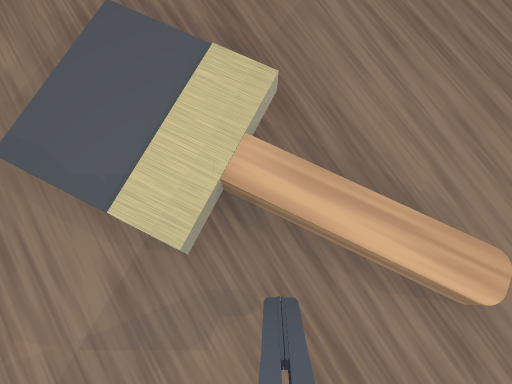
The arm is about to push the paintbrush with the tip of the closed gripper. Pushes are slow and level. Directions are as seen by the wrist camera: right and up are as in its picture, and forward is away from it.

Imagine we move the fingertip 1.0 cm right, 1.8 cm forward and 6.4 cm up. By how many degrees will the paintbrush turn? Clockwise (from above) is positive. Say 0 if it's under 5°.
-31

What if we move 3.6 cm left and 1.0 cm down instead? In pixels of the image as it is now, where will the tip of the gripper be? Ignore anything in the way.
[162, 335]
